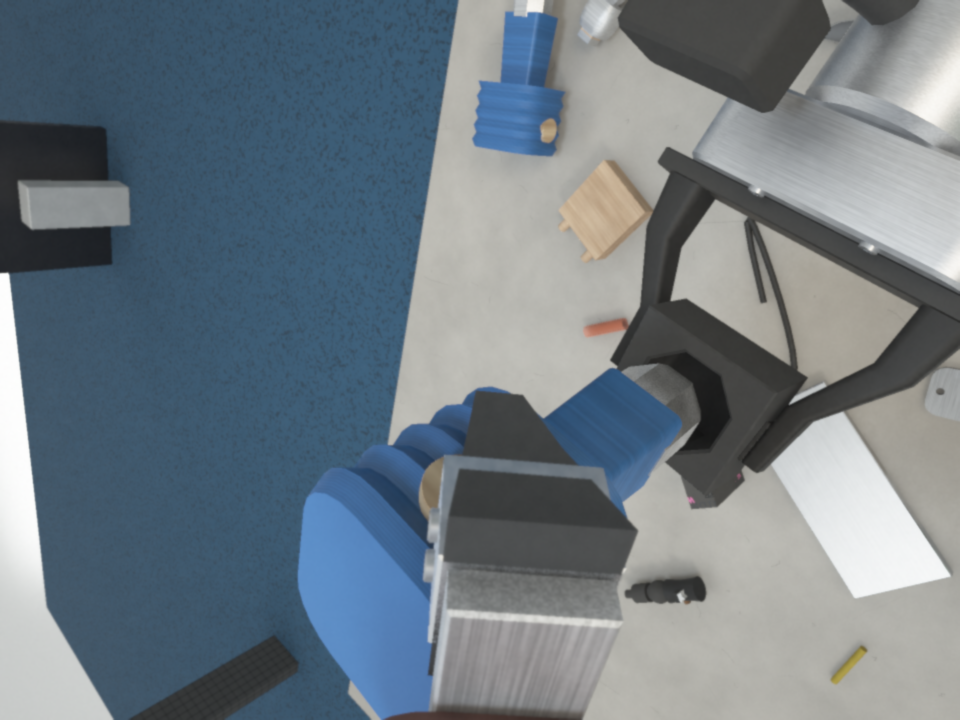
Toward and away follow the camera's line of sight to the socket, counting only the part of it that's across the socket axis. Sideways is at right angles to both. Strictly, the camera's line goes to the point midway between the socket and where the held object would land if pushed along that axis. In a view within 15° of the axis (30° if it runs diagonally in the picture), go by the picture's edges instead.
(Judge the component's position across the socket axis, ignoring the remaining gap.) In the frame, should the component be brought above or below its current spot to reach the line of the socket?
Below

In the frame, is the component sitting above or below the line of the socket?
Above

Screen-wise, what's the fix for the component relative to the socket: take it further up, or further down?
Take it further down on the screen.

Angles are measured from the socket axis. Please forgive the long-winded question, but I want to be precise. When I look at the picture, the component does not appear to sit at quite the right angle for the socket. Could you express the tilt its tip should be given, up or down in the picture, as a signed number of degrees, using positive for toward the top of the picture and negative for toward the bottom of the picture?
-10°

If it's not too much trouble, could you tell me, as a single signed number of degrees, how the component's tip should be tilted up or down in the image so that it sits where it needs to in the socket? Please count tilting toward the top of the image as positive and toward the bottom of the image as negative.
-10°

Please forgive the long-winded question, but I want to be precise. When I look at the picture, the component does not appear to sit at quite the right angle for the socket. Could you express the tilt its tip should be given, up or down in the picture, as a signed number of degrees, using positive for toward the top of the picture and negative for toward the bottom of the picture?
-10°

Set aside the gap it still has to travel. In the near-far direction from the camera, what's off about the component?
It's too far from the camera.

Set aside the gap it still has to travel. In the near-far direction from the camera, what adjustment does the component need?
Move it nearer the camera.

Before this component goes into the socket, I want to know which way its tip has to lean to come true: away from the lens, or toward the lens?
Away from the lens

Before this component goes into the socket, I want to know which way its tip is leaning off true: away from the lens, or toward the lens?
Toward the lens
